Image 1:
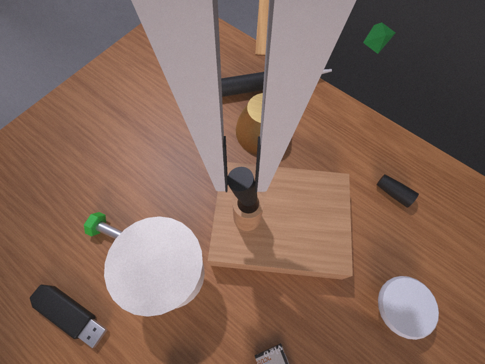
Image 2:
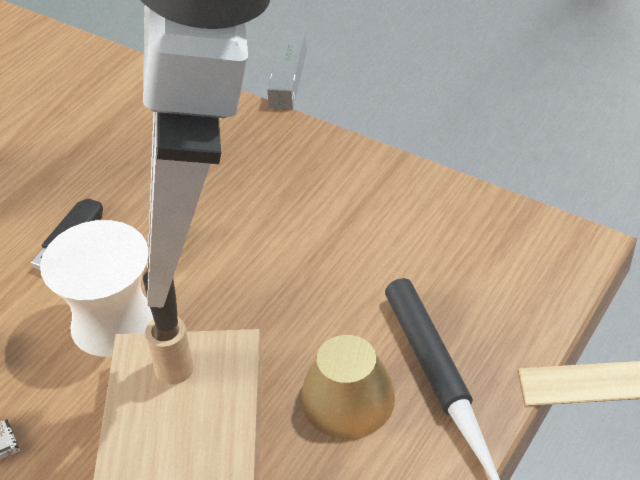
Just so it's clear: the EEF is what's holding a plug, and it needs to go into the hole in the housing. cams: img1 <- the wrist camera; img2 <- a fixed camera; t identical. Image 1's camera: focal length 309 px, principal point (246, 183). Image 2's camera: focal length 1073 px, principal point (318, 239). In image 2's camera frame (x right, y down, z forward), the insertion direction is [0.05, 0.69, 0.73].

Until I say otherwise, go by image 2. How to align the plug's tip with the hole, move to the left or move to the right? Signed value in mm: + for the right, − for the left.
-1.4
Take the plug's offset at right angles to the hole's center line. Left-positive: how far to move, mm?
1.4 mm
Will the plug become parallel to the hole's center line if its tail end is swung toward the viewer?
yes
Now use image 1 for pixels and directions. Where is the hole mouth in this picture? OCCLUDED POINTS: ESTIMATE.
(248, 202)
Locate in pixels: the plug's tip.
(248, 197)
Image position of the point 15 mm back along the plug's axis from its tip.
(244, 188)
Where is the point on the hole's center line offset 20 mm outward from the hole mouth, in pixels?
(249, 190)
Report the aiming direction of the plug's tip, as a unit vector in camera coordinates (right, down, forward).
[0.16, 0.39, 0.91]
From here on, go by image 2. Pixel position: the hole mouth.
(165, 330)
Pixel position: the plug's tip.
(166, 323)
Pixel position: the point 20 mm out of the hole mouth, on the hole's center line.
(158, 302)
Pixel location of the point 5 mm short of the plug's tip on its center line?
(165, 315)
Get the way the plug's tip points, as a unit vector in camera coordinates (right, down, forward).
[0.06, 0.80, 0.59]
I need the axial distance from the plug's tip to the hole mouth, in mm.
4.6
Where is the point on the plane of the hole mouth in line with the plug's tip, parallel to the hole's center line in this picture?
(168, 330)
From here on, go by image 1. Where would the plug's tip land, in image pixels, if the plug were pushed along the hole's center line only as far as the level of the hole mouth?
(248, 200)
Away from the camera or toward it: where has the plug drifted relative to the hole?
Away from it
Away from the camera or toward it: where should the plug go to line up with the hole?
Toward it
